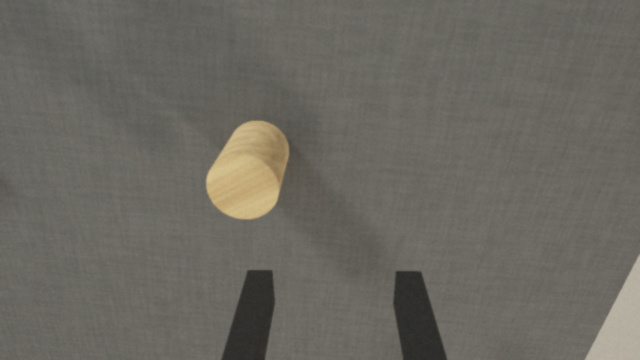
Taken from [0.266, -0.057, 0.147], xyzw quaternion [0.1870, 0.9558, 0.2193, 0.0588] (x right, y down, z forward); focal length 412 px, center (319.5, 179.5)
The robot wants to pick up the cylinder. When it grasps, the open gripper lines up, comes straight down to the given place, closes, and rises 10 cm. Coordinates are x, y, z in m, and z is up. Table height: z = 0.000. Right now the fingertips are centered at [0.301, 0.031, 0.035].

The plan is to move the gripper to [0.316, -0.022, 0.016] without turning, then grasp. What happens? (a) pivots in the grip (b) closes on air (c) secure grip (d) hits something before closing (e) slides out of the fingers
c
